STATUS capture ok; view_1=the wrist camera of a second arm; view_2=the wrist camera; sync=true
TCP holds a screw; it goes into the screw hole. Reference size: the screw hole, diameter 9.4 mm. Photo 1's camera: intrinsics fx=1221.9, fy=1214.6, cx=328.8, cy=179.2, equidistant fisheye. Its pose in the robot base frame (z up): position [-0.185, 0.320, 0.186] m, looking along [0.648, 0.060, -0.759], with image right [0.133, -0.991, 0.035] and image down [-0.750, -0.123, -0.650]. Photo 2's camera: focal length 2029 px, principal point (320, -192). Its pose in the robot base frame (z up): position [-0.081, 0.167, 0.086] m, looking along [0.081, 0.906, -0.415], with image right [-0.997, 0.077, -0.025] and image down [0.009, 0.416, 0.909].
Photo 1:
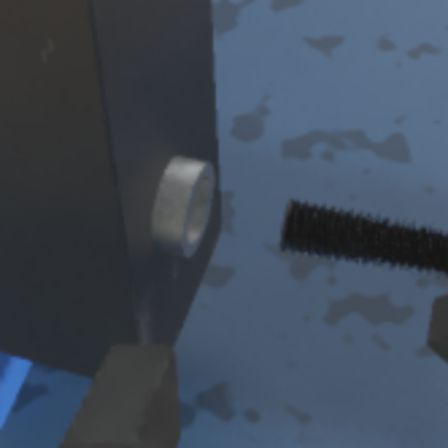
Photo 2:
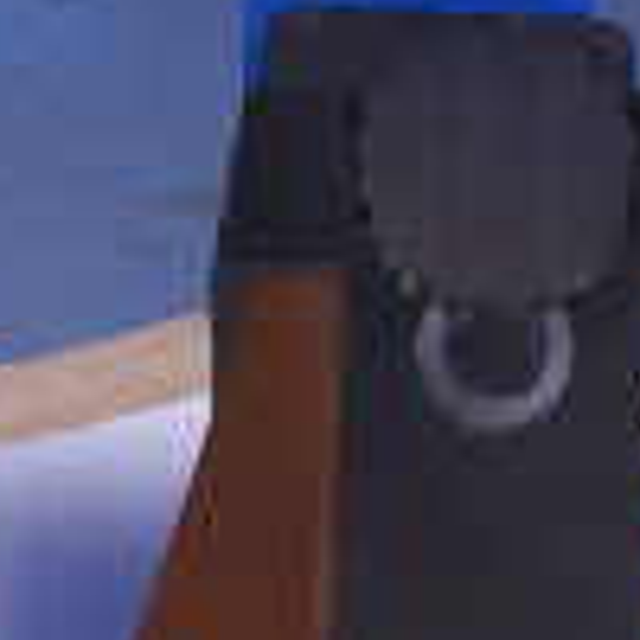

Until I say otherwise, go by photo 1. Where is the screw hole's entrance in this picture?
(198, 210)

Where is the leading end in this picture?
(285, 224)

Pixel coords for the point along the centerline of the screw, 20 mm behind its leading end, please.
(426, 249)

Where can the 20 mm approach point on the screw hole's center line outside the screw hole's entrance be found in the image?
(339, 243)

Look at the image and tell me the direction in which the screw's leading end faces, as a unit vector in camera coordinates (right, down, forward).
[-0.98, -0.17, 0.10]

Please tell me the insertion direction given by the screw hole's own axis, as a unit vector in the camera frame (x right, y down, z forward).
[-0.97, -0.22, 0.14]

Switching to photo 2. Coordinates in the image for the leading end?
(467, 273)

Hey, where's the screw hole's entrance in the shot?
(496, 344)

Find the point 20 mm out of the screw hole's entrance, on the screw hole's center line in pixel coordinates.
(529, 300)

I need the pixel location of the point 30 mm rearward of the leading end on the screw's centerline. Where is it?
(490, 183)

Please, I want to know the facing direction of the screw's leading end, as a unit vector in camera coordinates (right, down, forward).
[0.01, 0.42, 0.91]

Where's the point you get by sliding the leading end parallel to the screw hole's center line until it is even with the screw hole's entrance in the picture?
(452, 299)

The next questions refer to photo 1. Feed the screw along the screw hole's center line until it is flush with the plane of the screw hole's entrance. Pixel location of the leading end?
(208, 206)

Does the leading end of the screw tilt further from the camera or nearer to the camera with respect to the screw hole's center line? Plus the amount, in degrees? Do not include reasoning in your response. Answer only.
nearer, 2°

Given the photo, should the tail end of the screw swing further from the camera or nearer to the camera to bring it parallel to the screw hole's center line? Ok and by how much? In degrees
nearer, 2°

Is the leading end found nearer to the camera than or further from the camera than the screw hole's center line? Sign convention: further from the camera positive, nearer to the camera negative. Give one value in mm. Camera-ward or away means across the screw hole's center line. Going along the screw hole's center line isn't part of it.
5.3

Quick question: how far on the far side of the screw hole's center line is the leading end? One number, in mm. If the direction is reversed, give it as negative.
5.3

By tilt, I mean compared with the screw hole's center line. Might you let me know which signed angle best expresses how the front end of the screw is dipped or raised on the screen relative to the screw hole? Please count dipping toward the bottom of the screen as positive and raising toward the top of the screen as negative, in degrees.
+3°

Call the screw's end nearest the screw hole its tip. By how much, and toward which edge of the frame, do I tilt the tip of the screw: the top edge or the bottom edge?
3° toward the top edge
